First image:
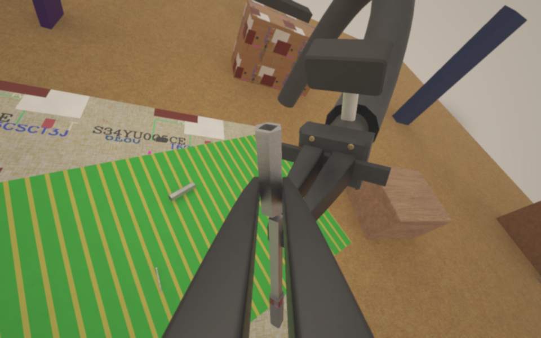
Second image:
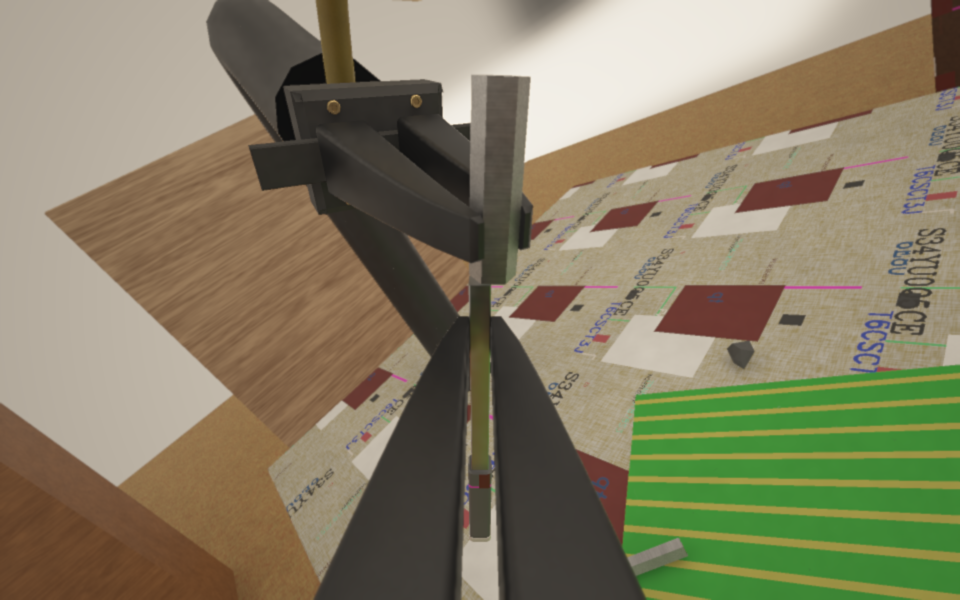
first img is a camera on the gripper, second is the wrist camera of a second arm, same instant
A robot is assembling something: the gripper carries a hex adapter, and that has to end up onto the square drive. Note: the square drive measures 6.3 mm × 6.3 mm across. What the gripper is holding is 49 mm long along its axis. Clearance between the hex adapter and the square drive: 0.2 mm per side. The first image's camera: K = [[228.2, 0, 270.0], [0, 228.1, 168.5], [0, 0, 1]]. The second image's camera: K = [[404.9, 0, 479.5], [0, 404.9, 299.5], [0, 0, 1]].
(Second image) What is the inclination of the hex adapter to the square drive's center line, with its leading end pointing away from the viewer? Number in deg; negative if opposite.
+0.4
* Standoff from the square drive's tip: 2.3 mm
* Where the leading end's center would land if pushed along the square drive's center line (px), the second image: [492, 283]
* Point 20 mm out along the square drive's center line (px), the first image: [275, 188]
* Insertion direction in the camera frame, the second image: [0.00, 0.87, 0.50]
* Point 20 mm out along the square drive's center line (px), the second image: [479, 211]
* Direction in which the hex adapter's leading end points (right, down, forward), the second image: [-0.02, 0.86, 0.50]
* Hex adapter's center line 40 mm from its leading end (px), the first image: [268, 144]
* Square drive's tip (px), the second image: [479, 280]
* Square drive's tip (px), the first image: [275, 217]

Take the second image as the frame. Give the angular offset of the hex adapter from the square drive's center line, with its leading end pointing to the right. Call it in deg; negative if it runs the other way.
-1.4
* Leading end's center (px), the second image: [492, 275]
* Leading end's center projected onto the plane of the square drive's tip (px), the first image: [271, 213]
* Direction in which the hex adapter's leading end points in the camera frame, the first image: [0.04, 0.85, 0.53]

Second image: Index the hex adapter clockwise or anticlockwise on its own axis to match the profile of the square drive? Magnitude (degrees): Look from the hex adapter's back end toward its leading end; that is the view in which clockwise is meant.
Clockwise, 0.9°
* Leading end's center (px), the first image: [271, 209]

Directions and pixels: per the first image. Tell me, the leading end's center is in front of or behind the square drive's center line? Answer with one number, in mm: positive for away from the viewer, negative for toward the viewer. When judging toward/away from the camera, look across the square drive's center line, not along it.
+3.1

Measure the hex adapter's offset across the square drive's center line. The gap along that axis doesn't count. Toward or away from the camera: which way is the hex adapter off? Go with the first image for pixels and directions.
Away from the camera
